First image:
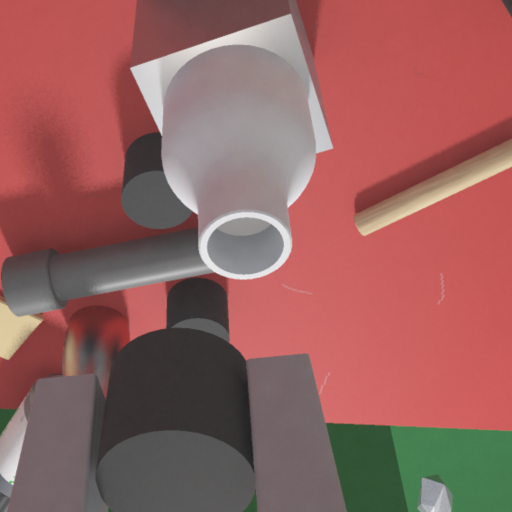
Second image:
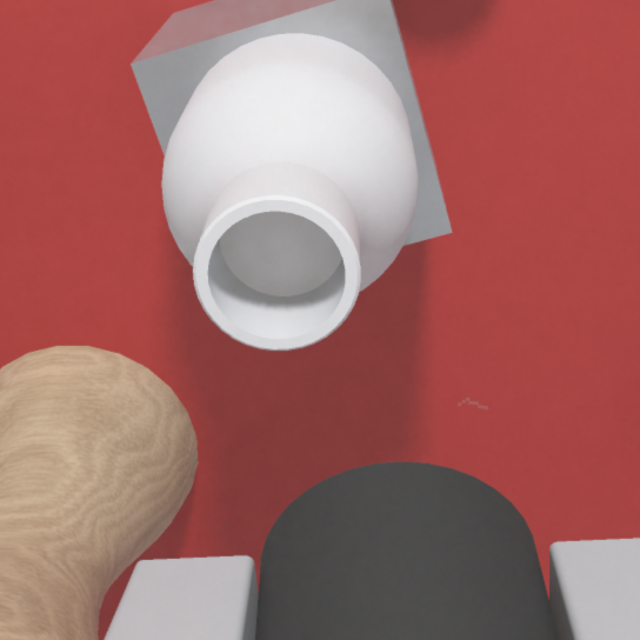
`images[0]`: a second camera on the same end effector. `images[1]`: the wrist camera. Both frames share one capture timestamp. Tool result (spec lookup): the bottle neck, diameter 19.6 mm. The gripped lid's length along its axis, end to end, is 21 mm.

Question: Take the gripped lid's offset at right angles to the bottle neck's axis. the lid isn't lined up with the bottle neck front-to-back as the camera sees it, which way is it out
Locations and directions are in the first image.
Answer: forward, toward the camera
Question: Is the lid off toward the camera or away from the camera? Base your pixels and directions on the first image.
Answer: toward the camera
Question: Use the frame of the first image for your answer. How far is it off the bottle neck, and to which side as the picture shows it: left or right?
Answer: 12.8 mm to the left
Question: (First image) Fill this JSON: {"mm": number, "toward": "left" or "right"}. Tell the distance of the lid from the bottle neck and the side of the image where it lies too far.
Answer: {"mm": 12.8, "toward": "left"}
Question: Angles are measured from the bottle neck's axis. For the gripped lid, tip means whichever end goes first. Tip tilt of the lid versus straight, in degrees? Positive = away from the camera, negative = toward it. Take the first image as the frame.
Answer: +5°
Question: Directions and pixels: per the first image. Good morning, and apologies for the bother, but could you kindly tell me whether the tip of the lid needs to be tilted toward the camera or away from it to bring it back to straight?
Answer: Toward
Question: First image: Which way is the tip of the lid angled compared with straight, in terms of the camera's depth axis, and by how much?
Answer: Away from the camera, 5°
